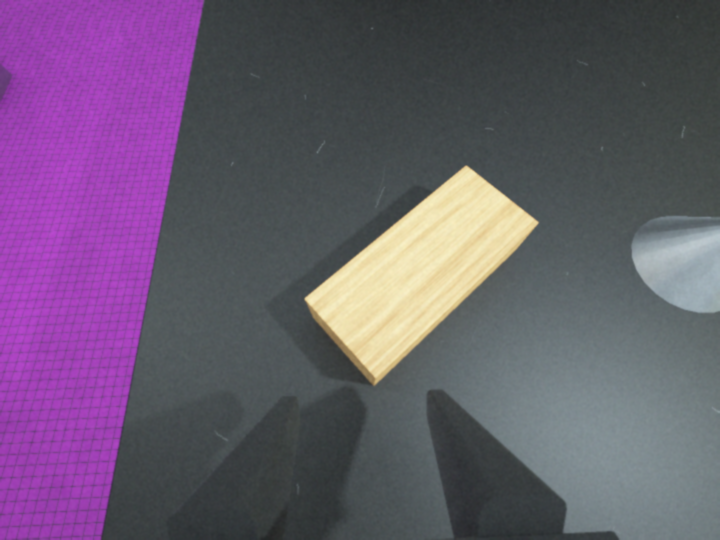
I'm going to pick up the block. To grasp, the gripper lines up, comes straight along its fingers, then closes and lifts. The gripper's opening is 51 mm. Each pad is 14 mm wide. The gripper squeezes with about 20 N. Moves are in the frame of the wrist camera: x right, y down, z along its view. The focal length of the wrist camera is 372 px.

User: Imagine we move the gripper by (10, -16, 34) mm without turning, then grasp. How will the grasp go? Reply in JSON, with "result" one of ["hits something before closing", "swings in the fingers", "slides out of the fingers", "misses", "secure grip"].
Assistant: {"result": "slides out of the fingers"}

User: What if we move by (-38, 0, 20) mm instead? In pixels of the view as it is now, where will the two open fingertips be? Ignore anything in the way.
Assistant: (222, 392) and (334, 387)

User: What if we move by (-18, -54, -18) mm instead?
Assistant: (239, 273) and (383, 267)
